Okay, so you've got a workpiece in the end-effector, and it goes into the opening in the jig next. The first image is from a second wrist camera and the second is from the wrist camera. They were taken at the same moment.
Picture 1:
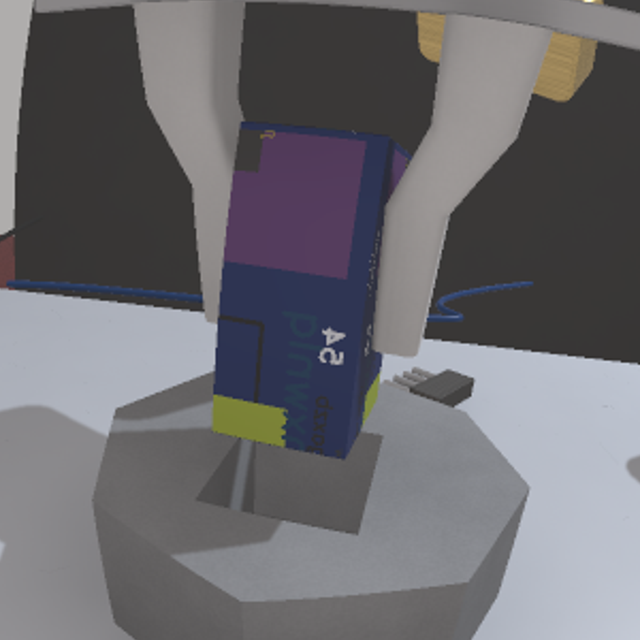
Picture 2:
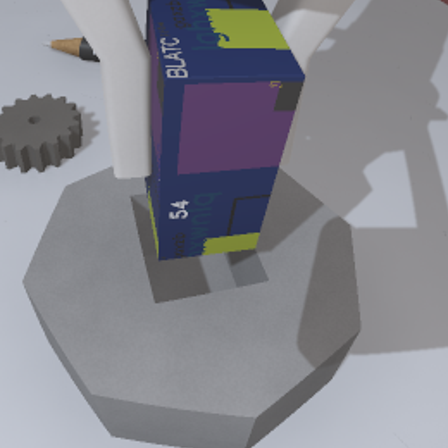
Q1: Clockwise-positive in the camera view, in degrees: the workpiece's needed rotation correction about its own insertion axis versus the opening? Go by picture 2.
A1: -3°
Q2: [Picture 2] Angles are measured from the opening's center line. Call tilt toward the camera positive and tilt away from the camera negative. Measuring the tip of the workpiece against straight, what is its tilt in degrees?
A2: -5°
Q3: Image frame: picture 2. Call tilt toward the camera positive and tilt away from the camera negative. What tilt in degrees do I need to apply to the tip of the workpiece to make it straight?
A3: +5°
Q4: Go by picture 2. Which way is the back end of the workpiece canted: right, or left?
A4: It's canted right.
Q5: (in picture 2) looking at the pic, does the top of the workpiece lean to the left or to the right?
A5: right
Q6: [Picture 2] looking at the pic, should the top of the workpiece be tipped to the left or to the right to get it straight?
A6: left
